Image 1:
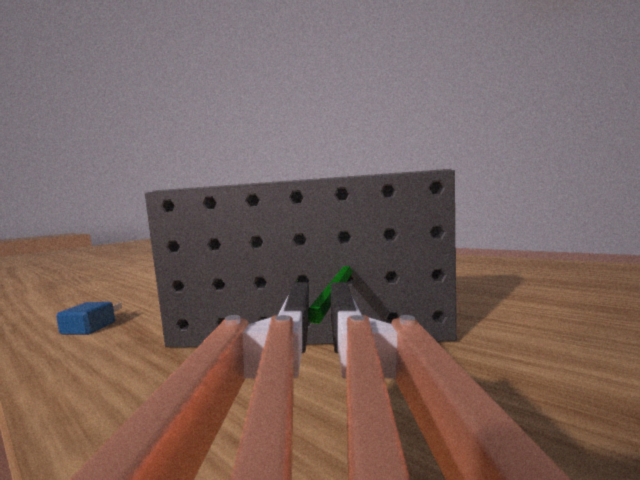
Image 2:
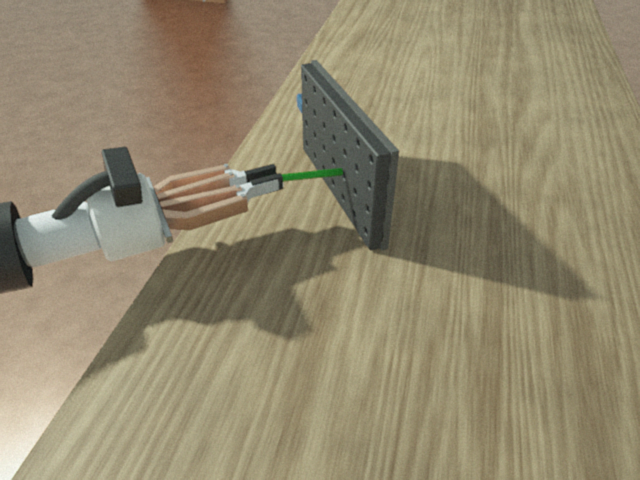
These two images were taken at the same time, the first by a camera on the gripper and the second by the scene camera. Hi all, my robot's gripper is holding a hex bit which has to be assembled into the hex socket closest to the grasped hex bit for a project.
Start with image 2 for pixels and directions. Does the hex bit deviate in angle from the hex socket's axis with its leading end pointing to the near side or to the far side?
near side
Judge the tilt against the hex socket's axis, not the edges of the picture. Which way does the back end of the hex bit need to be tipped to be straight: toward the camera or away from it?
The back end needs to be tipped toward the camera.
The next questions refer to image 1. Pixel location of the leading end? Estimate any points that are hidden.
x=346, y=271
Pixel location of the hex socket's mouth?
x=346, y=279
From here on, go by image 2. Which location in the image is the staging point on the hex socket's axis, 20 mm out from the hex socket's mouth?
x=326, y=179
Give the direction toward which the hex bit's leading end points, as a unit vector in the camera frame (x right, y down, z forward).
[0.98, -0.12, 0.15]
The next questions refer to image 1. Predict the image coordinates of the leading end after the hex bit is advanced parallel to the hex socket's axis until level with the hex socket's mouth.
x=346, y=270
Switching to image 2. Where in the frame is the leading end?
x=342, y=171
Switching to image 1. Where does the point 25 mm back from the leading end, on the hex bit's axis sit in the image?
x=340, y=280
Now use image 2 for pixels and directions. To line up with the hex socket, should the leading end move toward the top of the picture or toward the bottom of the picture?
down
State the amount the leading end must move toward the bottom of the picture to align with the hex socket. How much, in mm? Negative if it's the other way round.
5.0
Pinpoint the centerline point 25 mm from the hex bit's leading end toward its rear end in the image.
x=319, y=174
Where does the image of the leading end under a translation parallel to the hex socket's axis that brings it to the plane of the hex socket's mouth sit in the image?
x=344, y=171
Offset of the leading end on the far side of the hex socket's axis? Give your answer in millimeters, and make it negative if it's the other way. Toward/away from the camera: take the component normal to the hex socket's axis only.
-4.1
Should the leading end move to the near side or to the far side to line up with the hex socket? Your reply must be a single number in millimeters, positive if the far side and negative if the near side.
4.1
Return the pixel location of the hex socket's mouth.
x=343, y=176
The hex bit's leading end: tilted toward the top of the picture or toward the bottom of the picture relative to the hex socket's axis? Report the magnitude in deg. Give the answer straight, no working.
down, 6 degrees
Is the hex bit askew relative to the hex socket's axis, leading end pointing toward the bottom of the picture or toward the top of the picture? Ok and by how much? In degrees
down, 6 degrees
